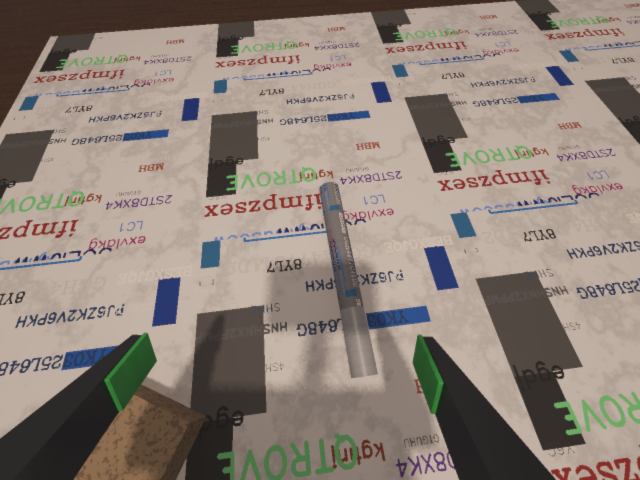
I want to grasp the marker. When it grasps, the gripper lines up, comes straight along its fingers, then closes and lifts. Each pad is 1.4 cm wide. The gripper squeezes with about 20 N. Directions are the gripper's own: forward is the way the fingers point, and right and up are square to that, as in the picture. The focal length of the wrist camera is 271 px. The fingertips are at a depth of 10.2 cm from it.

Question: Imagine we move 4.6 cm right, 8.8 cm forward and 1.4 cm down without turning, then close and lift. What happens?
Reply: It's held firmly, and lifts cleanly.

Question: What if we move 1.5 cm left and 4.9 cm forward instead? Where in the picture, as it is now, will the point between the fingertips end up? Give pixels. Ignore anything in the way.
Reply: (268, 277)

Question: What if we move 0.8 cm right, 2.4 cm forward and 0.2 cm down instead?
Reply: (309, 309)

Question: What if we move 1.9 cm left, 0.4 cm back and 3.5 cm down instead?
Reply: (240, 419)

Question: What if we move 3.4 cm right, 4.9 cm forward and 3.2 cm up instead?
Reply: (362, 222)
